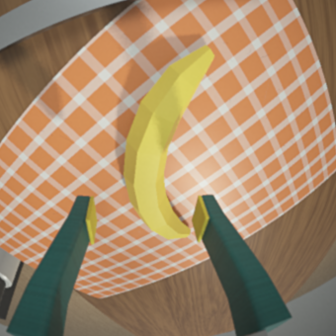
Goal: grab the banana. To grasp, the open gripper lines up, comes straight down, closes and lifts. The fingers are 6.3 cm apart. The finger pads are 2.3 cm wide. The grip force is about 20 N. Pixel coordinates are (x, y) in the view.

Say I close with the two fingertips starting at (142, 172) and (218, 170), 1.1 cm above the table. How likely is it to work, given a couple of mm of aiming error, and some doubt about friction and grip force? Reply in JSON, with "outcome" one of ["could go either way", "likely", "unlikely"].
{"outcome": "unlikely"}
